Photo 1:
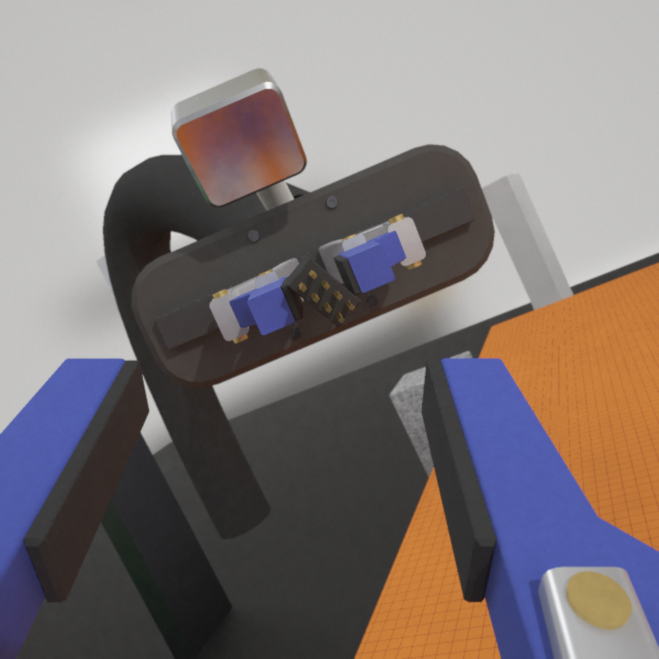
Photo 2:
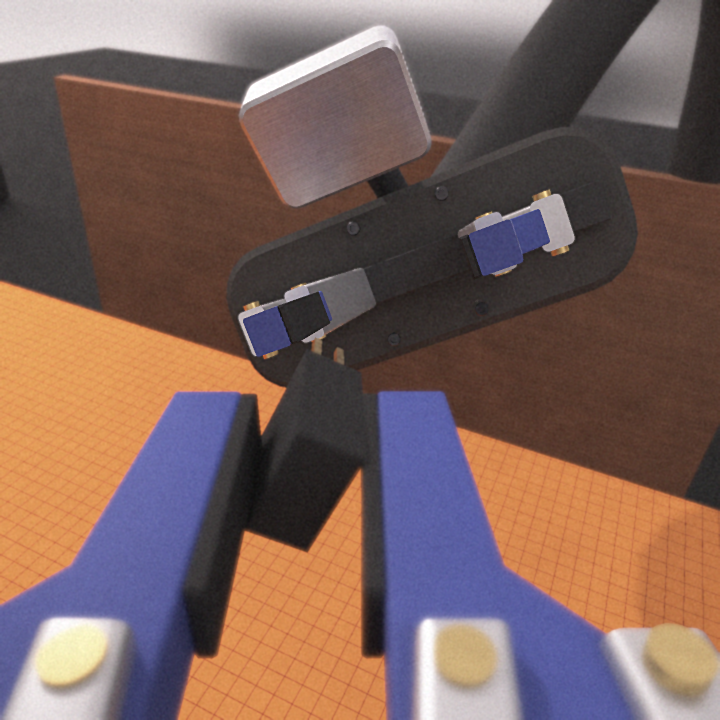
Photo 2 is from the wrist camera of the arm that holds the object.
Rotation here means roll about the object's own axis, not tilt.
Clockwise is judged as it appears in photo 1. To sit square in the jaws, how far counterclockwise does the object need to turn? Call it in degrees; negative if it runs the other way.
-27

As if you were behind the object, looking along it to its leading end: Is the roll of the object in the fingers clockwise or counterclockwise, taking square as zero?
Clockwise

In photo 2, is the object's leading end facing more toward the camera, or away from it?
Away
